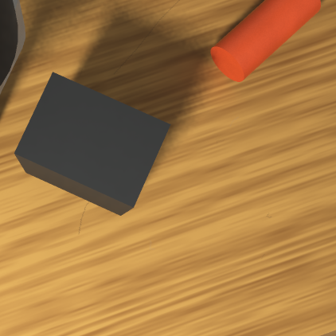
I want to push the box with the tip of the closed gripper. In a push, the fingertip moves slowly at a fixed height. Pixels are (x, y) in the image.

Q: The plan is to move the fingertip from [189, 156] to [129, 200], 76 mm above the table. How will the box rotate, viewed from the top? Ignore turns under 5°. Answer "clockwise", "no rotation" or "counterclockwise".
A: clockwise
